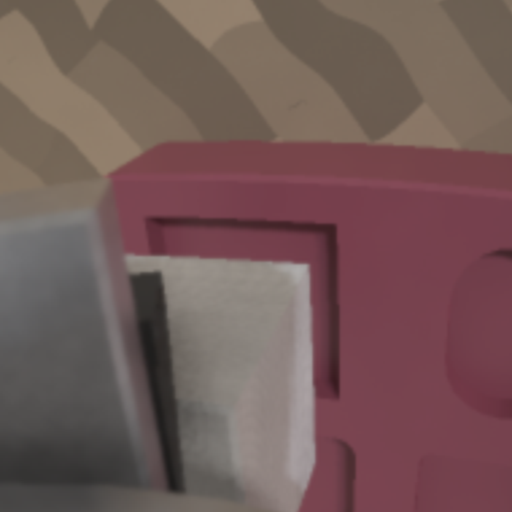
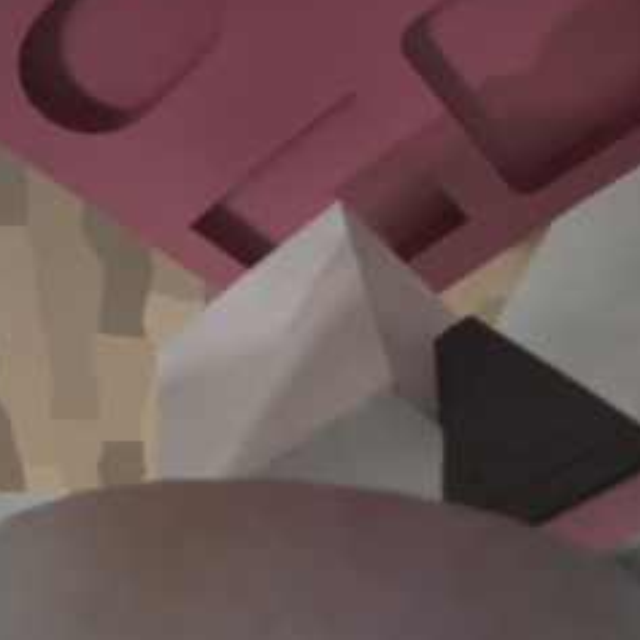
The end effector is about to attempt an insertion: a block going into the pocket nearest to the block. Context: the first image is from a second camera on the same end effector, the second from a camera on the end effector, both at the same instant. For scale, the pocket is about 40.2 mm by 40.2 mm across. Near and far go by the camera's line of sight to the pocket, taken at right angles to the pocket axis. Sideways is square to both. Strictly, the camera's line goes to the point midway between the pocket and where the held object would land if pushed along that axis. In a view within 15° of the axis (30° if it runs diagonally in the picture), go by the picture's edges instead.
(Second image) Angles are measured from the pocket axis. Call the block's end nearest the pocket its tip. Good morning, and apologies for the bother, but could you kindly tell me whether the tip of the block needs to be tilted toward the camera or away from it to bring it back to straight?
Toward
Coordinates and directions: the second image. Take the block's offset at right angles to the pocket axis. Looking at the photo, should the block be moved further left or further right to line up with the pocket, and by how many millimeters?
Further right, 7.1 mm
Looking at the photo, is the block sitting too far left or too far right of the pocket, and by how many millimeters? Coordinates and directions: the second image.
Too far left, 7.1 mm
